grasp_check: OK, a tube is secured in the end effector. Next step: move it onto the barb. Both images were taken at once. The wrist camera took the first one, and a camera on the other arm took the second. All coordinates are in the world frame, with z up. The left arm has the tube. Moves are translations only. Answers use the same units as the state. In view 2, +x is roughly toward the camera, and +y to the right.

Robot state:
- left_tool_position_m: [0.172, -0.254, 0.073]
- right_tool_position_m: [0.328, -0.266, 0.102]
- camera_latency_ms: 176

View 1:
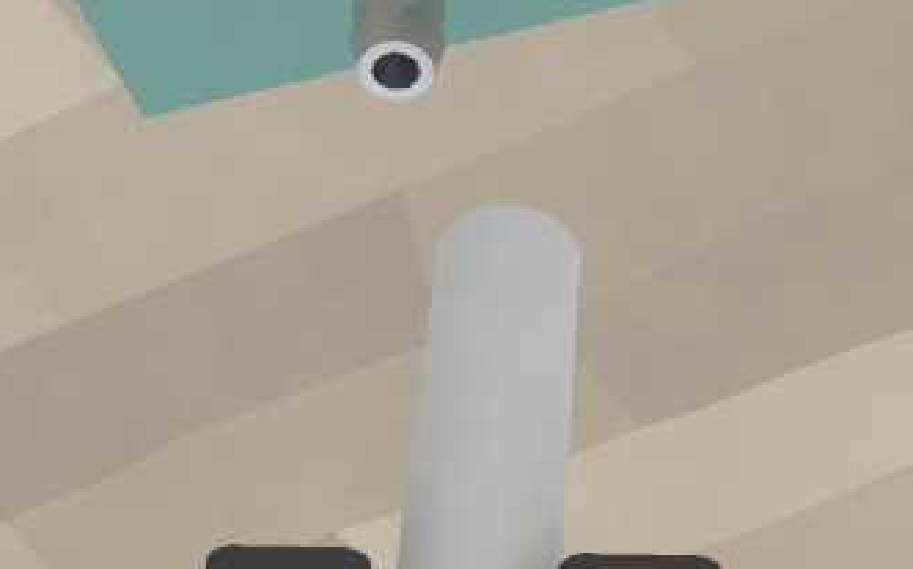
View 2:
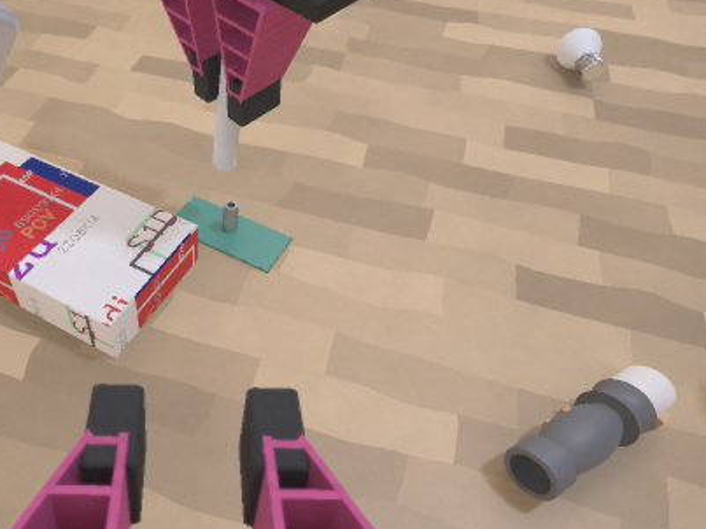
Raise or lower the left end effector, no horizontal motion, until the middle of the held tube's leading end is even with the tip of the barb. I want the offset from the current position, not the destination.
[0.000, 0.000, -0.017]
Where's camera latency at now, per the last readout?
176 ms
